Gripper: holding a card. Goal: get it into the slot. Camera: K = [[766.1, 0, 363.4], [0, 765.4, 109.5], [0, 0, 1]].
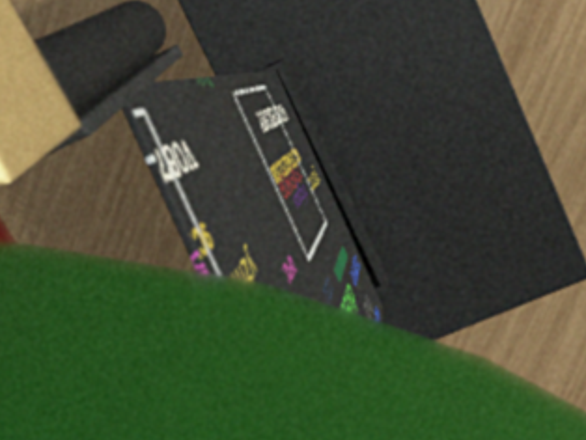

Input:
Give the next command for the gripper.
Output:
Tilt the card's rear end 4 degrees right and 7 degrees to the far side, pivoting on its tip. Shift the card 0.001 m left and 0.003 m to the far side. Then slide it straight in.

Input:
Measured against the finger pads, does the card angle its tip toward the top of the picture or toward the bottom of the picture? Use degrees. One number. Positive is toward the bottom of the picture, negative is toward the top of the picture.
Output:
+12

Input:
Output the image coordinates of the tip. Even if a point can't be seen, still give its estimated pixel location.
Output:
[328, 191]

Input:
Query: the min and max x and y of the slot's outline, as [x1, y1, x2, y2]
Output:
[269, 70, 380, 288]

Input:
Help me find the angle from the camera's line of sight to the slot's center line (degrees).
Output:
18 degrees

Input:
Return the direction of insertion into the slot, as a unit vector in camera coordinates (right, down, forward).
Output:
[0.02, -0.21, 0.98]

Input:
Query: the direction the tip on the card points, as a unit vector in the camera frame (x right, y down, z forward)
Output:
[0.05, -0.07, 1.00]

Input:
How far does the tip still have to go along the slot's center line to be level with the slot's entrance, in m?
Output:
0.014 m

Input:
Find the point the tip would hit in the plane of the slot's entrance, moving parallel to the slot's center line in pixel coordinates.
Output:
[332, 172]

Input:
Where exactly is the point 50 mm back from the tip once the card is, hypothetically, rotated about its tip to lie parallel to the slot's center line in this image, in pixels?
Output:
[306, 300]

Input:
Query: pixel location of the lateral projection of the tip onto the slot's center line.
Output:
[322, 203]
